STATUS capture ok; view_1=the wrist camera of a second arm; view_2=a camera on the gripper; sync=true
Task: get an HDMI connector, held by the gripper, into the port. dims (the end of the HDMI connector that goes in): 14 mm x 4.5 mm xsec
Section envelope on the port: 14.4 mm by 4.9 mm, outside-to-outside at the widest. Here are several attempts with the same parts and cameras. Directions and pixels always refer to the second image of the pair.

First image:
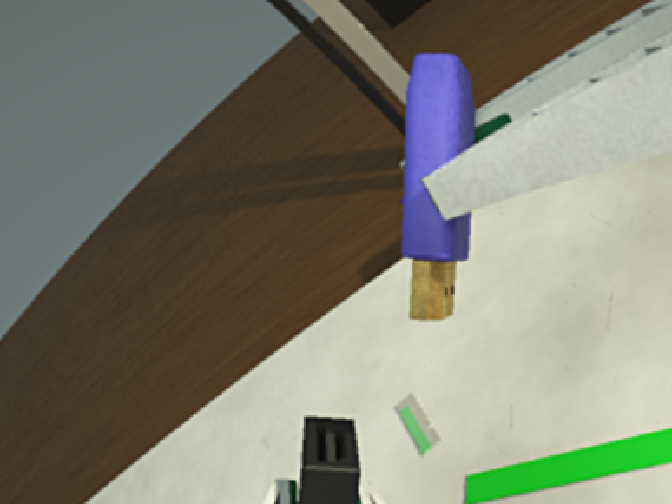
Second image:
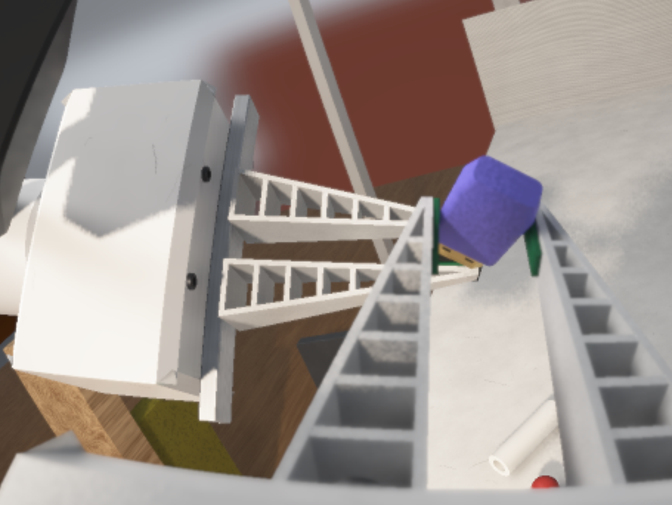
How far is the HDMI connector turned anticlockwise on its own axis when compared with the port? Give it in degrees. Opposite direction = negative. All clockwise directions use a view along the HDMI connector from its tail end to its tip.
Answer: -22.0
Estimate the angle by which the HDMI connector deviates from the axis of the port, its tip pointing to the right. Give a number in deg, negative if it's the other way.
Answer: -11.0
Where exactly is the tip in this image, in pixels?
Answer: (456, 253)
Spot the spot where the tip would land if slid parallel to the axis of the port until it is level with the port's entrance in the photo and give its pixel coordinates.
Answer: (452, 279)

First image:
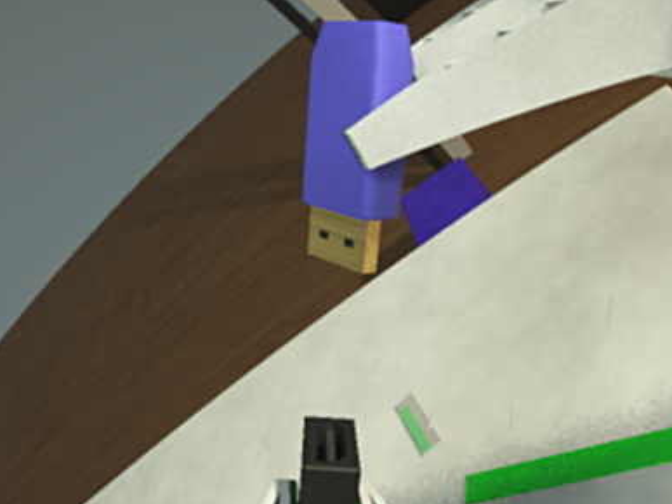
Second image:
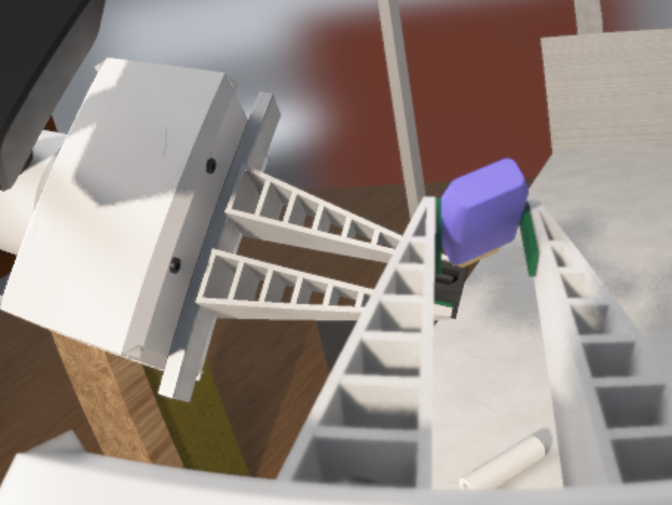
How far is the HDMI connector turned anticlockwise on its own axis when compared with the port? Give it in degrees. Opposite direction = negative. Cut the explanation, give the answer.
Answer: 38.4
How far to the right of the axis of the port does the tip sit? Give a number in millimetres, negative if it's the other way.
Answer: 10.5
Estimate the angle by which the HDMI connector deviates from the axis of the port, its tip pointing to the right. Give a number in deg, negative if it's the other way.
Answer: 1.8
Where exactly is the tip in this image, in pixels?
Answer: (476, 252)
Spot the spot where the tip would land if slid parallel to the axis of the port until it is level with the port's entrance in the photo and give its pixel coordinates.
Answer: (468, 282)

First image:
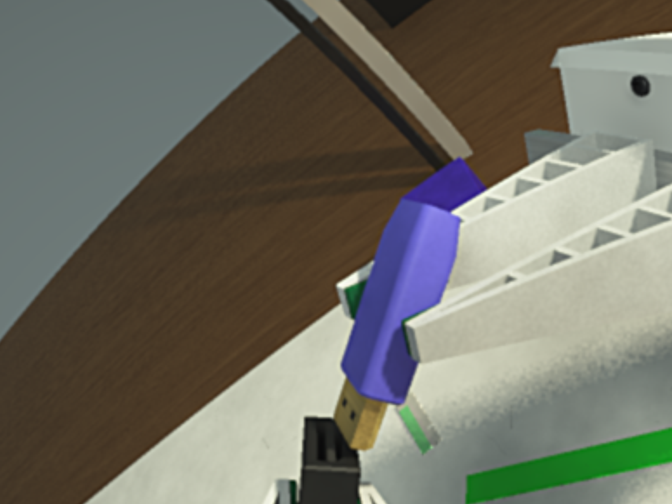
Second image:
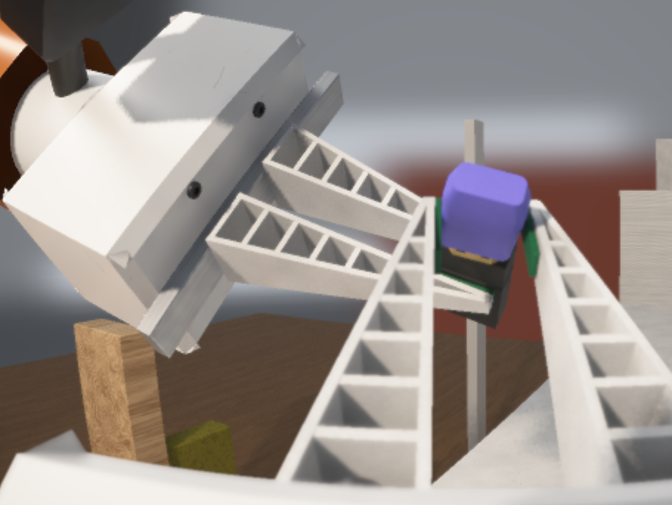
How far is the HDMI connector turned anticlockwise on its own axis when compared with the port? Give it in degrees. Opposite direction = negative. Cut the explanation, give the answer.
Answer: 8.7
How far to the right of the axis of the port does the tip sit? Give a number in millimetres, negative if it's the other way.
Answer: -0.7
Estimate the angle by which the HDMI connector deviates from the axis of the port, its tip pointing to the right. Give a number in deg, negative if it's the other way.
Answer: -3.2
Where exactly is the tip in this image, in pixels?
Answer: (474, 251)
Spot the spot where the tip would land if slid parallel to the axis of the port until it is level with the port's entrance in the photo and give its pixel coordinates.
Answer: (473, 253)
